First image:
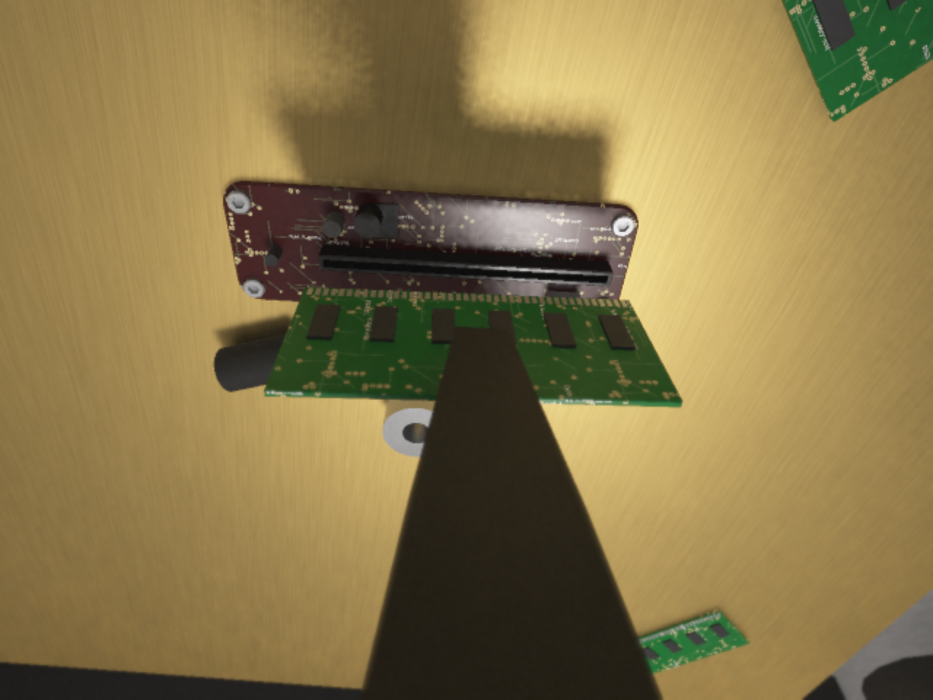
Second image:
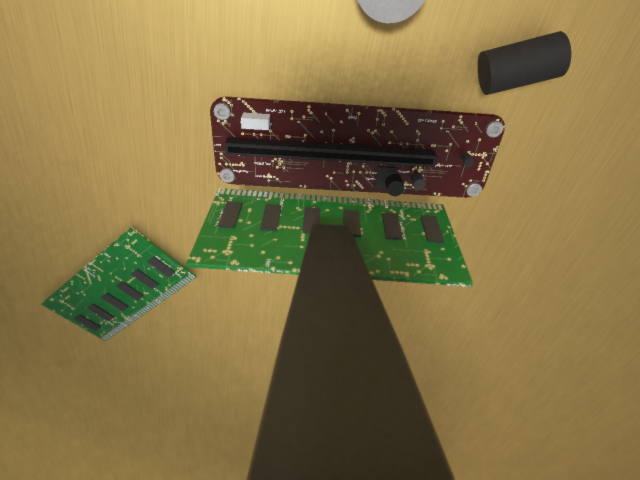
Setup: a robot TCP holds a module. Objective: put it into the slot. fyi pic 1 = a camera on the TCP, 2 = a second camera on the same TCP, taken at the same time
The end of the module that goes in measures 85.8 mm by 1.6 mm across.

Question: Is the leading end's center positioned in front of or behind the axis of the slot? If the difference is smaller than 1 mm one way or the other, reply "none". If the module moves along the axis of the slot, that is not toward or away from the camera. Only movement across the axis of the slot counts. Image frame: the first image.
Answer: in front

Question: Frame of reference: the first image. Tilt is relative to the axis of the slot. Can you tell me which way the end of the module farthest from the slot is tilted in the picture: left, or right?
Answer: Right

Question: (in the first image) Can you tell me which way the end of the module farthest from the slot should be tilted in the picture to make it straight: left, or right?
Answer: Left

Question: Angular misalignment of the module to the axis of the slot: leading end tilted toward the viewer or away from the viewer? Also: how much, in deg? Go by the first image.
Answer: away, 2 deg

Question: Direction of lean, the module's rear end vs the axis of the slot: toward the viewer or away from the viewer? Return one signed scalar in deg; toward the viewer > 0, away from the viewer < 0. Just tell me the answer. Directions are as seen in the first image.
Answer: 2
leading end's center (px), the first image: (469, 295)
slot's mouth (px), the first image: (466, 271)
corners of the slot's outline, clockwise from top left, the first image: (326, 259), (605, 275), (603, 283), (326, 267)
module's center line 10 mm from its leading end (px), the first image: (471, 315)
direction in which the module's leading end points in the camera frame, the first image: [-0.04, -0.57, 0.82]
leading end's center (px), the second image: (331, 197)
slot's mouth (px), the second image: (331, 155)
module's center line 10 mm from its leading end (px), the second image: (331, 212)
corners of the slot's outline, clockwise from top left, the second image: (230, 146), (431, 158), (430, 164), (230, 152)
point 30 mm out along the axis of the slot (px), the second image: (333, 191)
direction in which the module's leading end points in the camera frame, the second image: [0.03, -0.63, 0.78]
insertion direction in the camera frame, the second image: [0.00, -0.60, 0.80]
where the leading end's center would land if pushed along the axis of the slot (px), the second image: (329, 168)
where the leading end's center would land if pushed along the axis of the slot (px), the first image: (469, 253)

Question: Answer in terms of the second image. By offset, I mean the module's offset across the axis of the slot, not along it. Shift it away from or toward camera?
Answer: Toward

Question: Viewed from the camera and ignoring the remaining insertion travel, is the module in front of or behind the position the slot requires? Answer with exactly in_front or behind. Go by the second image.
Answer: behind
